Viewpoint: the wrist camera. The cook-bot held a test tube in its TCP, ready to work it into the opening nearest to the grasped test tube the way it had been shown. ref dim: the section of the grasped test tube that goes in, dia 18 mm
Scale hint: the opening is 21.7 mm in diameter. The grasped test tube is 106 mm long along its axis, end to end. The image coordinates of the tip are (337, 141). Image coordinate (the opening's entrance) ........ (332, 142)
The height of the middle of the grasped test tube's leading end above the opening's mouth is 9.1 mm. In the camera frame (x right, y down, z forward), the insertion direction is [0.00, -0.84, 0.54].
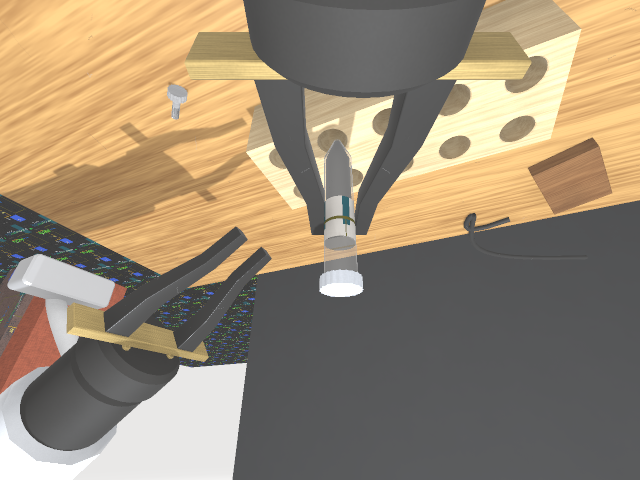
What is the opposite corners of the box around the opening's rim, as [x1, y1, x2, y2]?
[317, 129, 347, 153]
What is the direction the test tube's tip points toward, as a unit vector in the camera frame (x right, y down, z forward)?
[0.01, -0.88, 0.48]
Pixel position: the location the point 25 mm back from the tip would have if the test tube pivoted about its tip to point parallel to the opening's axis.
(338, 167)
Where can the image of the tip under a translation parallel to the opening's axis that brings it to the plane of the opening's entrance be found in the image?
(336, 133)
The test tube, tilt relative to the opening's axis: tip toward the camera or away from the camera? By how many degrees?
4 degrees toward
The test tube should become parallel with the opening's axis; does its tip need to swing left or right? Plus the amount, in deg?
1 degree left
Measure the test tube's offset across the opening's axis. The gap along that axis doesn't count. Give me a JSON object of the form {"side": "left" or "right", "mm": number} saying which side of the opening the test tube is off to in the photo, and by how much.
{"side": "right", "mm": 3.3}
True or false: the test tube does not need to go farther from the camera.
False
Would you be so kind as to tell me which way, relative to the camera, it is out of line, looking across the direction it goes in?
Toward the camera
